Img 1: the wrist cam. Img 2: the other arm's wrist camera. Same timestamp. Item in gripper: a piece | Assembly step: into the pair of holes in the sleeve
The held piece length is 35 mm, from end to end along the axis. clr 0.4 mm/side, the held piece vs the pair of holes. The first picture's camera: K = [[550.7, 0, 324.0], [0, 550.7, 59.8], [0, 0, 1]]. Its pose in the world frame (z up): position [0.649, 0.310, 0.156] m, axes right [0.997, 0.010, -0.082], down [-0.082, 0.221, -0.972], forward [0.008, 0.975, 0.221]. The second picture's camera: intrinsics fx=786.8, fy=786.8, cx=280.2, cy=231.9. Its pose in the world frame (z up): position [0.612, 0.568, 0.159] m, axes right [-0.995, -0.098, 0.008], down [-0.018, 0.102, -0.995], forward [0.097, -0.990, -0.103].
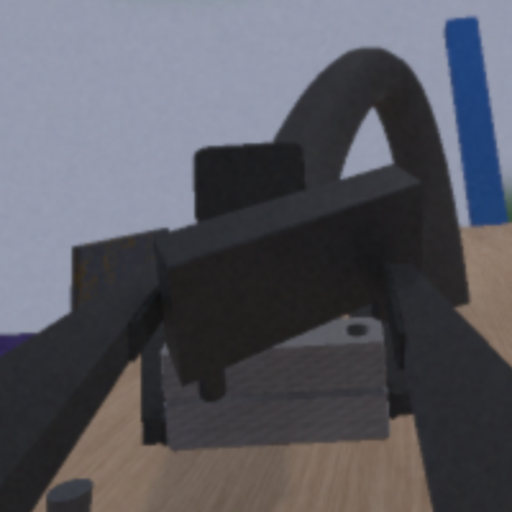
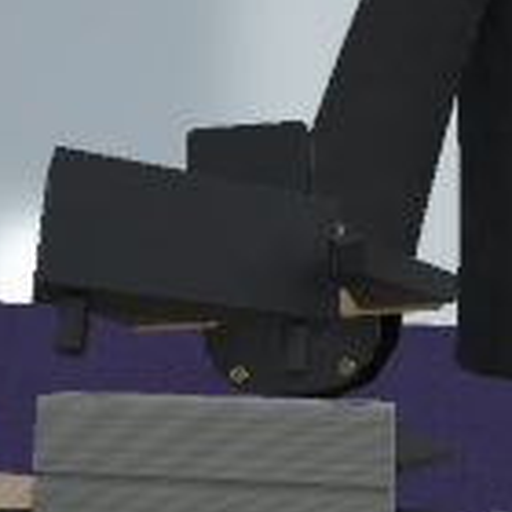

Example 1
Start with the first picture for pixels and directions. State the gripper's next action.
Tilt the piece's rear end 15.1° away from the camera, pivoting on its leading end. Turn it 30.4° clockwise, as seen from its rear end. Shift the piece 7 mm left and 17 mm away from the camera. Then guide it straight in.
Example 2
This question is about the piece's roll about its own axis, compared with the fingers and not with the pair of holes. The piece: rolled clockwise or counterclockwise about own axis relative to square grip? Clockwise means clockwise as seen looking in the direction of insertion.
counterclockwise
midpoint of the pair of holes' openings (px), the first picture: (274, 334)
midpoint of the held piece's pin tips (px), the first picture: (304, 351)
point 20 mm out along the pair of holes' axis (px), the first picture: (268, 253)
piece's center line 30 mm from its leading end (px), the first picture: (299, 227)
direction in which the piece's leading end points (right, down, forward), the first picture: [0.02, 0.96, 0.27]
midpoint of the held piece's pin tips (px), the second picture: (188, 366)
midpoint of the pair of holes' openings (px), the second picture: (218, 399)
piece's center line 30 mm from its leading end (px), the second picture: (196, 208)
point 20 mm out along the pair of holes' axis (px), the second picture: (222, 266)
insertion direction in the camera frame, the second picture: [-0.02, 0.99, -0.14]
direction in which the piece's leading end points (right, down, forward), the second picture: [0.00, 0.92, -0.39]
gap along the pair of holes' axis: 4 mm
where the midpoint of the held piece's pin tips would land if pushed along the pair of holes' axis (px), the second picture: (187, 391)
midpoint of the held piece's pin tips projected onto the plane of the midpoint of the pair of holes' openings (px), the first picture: (306, 370)
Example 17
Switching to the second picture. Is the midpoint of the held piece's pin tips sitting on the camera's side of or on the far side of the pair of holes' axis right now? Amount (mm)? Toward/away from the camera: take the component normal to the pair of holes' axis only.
far side, 17 mm
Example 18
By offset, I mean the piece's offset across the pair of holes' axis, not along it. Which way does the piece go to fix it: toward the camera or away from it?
Toward the camera, 17 mm.
